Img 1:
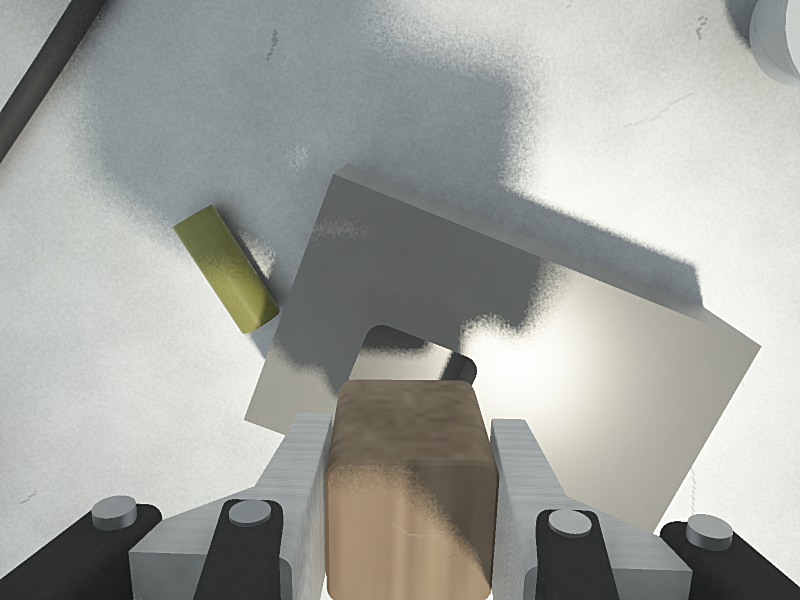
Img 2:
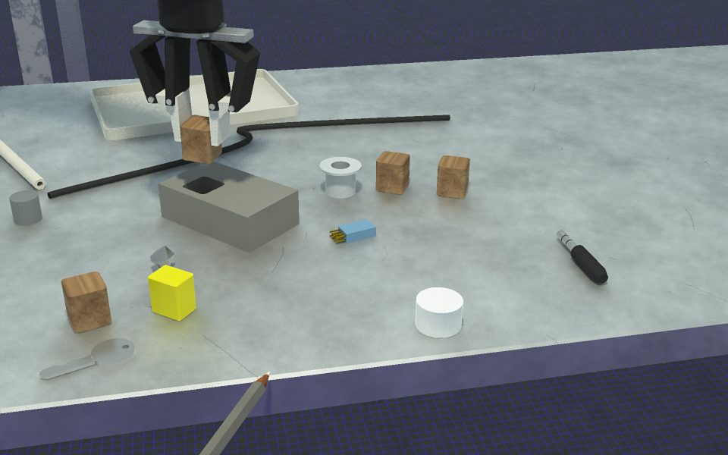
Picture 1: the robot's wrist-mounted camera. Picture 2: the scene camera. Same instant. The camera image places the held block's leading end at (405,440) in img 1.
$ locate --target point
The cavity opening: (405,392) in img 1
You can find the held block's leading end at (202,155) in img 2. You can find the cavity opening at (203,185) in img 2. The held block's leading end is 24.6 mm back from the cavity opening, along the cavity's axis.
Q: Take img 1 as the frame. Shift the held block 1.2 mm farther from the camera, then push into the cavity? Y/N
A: No. Swing the held block's tail end 3° left, pivoting on its leading end. Roll it 21° clockwise, as seen from its tail end. Then make that move, and push it straight in.
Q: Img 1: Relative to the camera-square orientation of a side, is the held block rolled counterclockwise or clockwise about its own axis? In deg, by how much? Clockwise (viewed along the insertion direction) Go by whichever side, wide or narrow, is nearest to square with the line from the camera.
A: 4° clockwise
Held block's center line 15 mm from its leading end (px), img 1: (408,486)
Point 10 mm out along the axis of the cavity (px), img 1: (404,412)
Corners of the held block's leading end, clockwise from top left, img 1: (341,380), (473,382), (466,496), (342,495)
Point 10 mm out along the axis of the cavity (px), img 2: (202,173)
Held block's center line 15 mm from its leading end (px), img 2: (201,138)
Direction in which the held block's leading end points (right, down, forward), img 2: [-0.04, 0.86, 0.50]
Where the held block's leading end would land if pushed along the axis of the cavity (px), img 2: (204,184)
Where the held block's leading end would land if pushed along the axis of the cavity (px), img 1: (407,387)
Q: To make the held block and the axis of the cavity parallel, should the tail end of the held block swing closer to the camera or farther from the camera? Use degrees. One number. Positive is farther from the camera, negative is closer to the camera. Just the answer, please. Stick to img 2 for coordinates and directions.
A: 3
